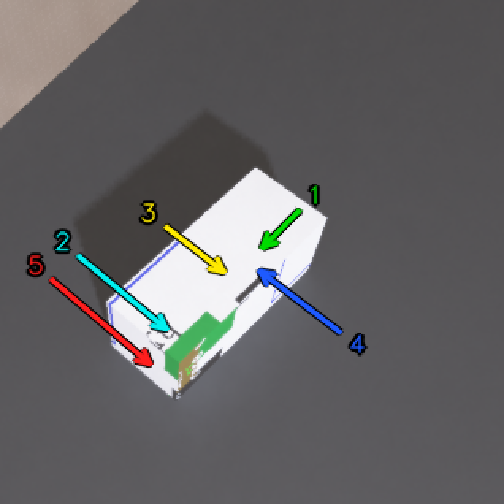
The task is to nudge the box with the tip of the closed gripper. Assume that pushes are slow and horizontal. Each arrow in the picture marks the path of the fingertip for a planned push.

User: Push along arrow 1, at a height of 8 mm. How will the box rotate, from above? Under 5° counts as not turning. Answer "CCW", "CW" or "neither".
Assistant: neither
